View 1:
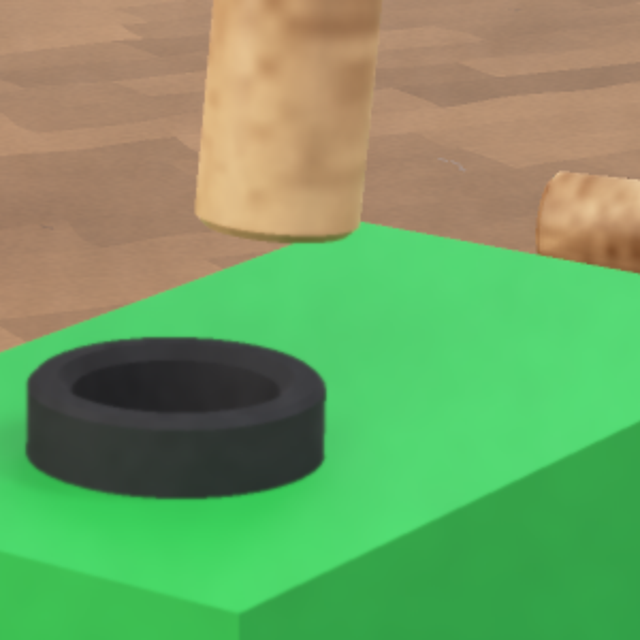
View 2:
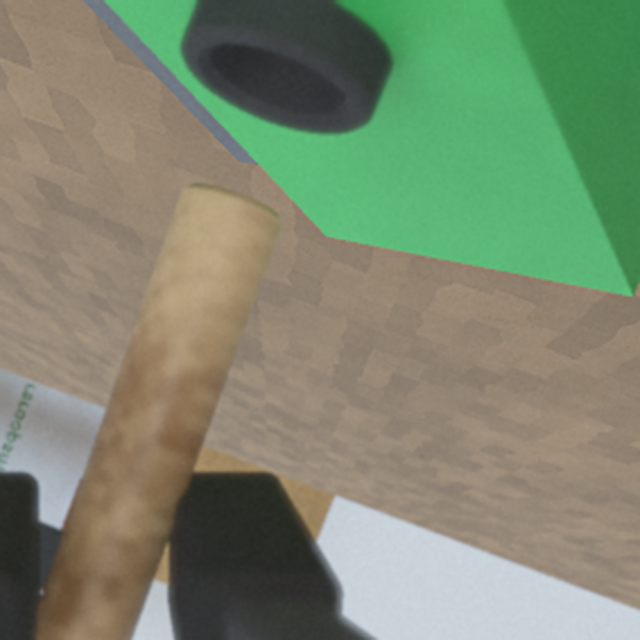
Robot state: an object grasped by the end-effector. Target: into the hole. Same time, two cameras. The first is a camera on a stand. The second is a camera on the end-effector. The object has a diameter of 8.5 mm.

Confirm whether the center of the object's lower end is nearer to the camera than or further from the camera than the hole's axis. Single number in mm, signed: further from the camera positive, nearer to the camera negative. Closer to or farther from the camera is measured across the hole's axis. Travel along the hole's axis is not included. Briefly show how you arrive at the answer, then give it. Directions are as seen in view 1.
View 1: tip at x=276, y=228, hole at x=176, y=377
View 2: tip at x=234, y=201, hole at x=273, y=87
Let g be the gap along the axis, d the offset away from view 1's camera, and s the offset to the right in view 1
s ≈ 5.0 mm
In view 1 it looks 7.7 mm out along the axis: 0.96 g + 0.29 d = 7.7
In view 2 it looks 0.4 mm across the axis (right is positive): 0.93 d - 0.36 s = 0.4
Solving: g = 7.3 mm, d = 2.4 mm
Answer: 2.4

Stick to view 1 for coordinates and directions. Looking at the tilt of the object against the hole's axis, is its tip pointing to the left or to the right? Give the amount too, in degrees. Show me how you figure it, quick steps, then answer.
Tip at x=276, y=228
10 mm back along its center line: x=294, y=34
If it were straight, that would be at x=281, y=35
The difference has a component of 13.3 px to the right
At about 19.86 px/mm, that's 13.3 / 19.86 = 0.7 mm
Its tail end leans asin(0.7 / 10) = 4° that way, so its tip points to the left
Answer: 4° left

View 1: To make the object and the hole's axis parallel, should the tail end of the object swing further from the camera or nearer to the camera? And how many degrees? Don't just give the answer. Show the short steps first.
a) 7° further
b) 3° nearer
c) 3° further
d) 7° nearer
Tip at x=276, y=228
10 mm back along its center line: x=294, y=34
If it were straight, that would be at x=281, y=35
The difference has a component of 2.6 px further from the camera
At about 4.24 px/mm, that's 2.6 / 4.24 = 0.6 mm
Its tail end leans asin(0.6 / 10) = 3° that way, so its tip points nearer to the camera
Answer: b
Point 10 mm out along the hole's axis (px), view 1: x=179, y=188
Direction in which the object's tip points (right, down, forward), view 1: [-0.06, 0.95, 0.30]
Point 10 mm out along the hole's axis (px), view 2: x=224, y=213
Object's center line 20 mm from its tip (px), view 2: x=150, y=438
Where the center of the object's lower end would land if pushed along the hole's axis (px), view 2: x=268, y=113
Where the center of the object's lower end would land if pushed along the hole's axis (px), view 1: x=272, y=365
